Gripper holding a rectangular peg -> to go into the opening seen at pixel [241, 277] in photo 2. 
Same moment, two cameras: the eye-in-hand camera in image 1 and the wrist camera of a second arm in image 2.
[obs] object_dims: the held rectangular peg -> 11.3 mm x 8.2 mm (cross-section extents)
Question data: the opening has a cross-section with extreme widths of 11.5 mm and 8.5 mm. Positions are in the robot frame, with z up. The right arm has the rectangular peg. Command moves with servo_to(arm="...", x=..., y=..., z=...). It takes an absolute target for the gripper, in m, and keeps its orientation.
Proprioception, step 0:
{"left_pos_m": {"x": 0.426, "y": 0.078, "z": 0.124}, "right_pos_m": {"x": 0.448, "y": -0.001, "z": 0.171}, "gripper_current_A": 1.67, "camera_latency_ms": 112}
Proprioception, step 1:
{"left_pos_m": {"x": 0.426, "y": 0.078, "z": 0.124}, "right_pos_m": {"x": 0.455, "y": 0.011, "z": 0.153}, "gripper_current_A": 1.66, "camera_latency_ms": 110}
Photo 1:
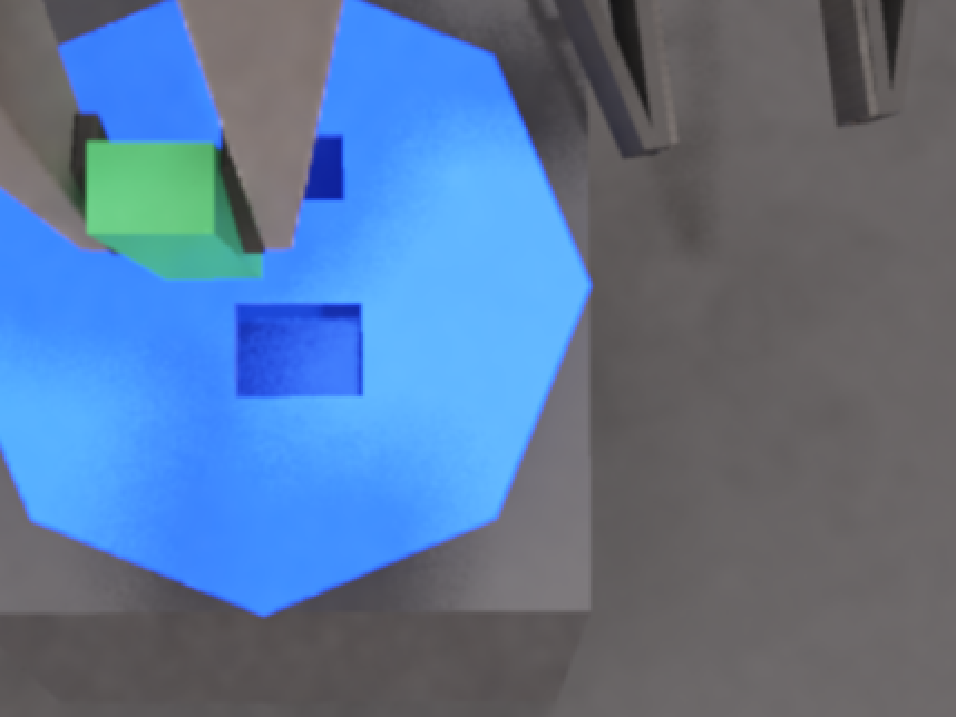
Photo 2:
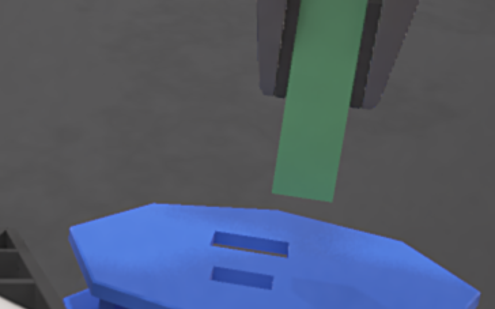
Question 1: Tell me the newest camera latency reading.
110 ms
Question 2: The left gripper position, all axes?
{"x": 0.426, "y": 0.078, "z": 0.124}
